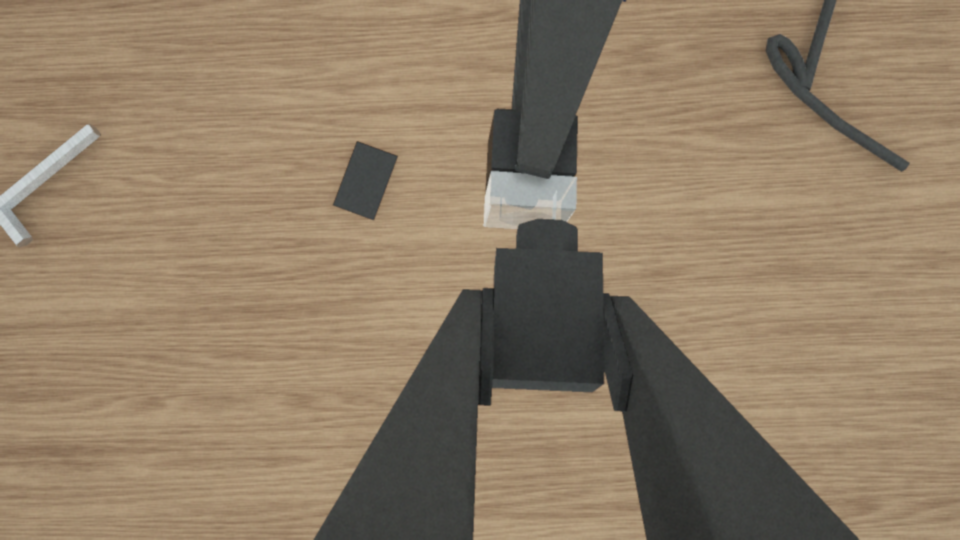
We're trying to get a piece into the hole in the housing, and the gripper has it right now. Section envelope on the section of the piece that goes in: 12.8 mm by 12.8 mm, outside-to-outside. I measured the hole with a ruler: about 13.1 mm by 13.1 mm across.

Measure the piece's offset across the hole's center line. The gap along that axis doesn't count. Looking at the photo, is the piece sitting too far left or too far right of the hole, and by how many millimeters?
Too far right, 4.4 mm

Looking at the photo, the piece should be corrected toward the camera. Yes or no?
No

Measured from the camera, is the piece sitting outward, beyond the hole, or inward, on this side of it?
Inward

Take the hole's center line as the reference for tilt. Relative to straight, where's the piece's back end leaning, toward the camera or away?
It's leaning toward the camera.
